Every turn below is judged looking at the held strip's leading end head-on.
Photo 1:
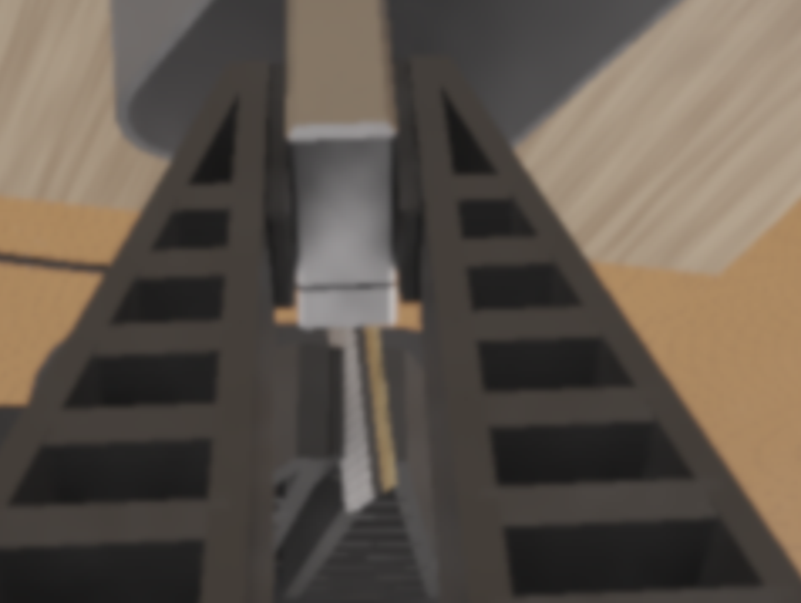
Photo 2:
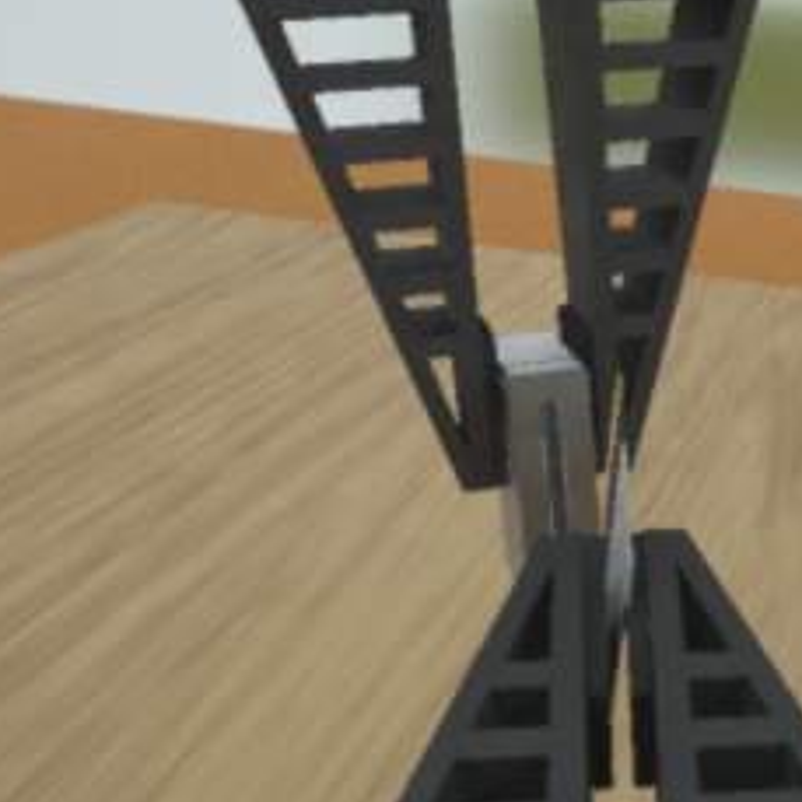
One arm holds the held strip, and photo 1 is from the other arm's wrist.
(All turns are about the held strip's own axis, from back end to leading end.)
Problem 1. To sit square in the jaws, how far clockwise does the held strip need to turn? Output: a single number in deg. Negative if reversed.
7
